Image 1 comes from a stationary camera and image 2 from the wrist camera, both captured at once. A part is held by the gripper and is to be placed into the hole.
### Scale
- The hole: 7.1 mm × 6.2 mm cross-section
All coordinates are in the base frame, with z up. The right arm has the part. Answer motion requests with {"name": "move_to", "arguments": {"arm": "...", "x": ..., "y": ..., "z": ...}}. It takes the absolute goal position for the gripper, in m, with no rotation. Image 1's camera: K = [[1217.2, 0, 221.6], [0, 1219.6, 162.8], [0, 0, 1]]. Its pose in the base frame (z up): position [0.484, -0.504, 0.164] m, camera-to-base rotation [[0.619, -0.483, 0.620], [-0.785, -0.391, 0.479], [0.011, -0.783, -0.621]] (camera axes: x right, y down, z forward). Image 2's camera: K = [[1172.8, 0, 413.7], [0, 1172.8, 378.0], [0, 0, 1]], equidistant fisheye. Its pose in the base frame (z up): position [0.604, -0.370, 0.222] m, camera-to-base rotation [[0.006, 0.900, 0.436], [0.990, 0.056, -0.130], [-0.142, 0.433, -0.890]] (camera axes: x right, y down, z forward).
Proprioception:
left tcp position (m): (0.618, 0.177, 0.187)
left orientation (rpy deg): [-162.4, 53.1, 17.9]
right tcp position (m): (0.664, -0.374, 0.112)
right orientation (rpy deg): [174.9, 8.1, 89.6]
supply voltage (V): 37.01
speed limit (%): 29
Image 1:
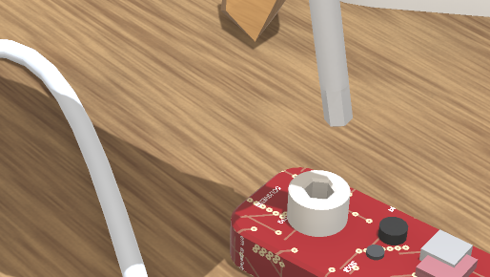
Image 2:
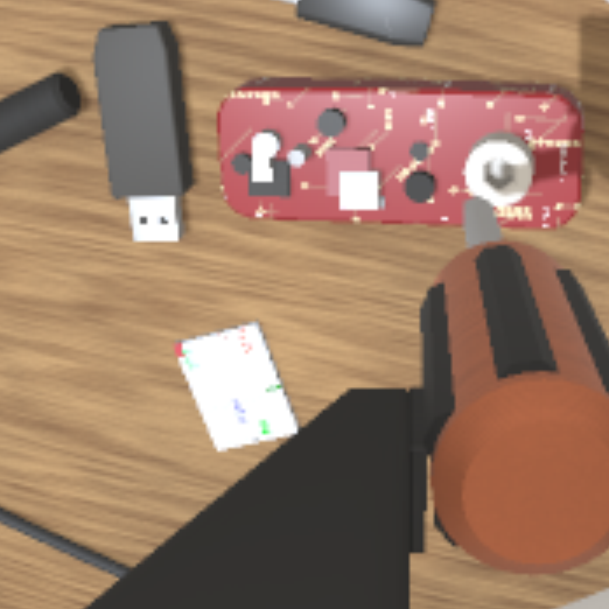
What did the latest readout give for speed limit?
29%
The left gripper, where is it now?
(0.618, 0.177, 0.187)
